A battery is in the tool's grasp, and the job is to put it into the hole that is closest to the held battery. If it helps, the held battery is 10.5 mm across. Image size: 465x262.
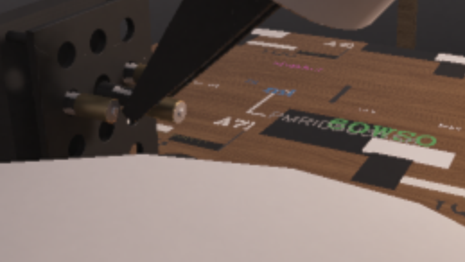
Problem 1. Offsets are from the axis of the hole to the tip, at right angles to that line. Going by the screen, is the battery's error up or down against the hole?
The error is down on the screen.
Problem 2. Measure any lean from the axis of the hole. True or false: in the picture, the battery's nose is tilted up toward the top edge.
True
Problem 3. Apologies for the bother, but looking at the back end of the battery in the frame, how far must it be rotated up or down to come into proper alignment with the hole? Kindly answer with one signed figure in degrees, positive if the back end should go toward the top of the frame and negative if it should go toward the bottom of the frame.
+3.0°
